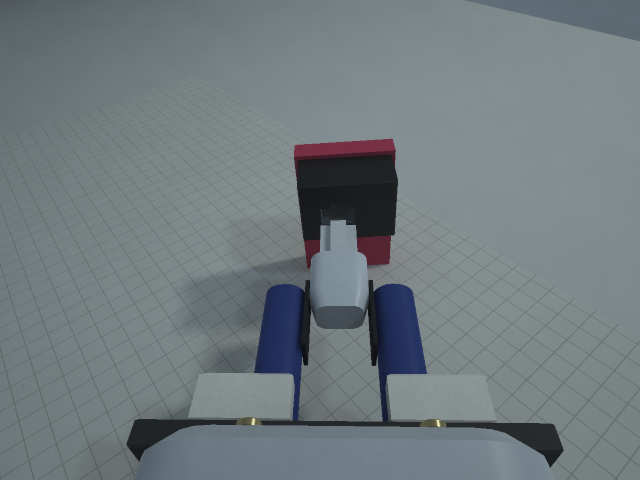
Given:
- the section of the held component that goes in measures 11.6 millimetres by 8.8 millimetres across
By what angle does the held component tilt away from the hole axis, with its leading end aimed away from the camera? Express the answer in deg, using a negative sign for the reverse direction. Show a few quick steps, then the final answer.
If it were straight, the held component would be seen about 41° from end-on
It's seen about 44° from end-on
Its back end leans 44 - 41 = 3° farther from the camera, so its leading end points closer to the camera
Final answer: -3
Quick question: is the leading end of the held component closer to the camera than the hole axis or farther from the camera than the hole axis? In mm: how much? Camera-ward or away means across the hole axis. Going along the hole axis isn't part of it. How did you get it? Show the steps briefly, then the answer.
Leading end at [338, 232], hole at [338, 216]
Gap along the axis ≈ 11.4 mm
Pushed straight in, it lands at [336, 210]
Its miss has a component of 5.3 px closer to the camera
Scale that way ≈ 2.21 px/mm
Offset = 5.3 / 2.21 = 2.4 mm
Final answer: Closer, 2.4 mm
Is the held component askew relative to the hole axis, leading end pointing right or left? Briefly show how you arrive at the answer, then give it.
Leading end at [338, 232]
30 mm back along its center line: [339, 304]
If it were straight, that would be at [342, 301]
The difference has a component of 3.5 px left
At about 3.52 px/mm, that's 3.5 / 3.52 = 1.0 mm
Its back end leans asin(1.0 / 30) = 2° that way, so its leading end points right
Final answer: Right
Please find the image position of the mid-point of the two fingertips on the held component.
[339, 291]
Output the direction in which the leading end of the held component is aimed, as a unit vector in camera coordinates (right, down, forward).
[0.02, -0.70, 0.71]
